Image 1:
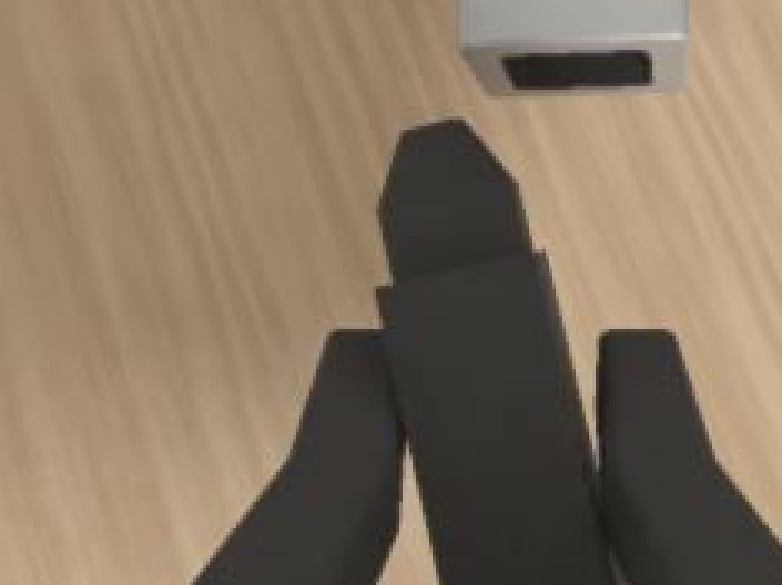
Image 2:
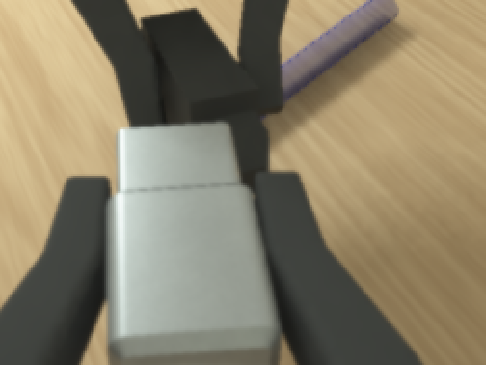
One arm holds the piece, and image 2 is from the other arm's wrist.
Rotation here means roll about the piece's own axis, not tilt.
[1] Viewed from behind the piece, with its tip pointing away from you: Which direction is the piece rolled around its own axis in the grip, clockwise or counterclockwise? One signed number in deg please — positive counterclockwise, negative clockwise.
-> +5

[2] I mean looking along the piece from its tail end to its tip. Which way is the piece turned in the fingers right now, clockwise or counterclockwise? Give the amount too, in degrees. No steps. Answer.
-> Counterclockwise, 5 degrees

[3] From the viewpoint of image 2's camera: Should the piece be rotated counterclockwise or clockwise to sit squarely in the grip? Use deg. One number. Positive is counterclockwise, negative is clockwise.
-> +5

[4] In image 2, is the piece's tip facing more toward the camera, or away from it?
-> Toward
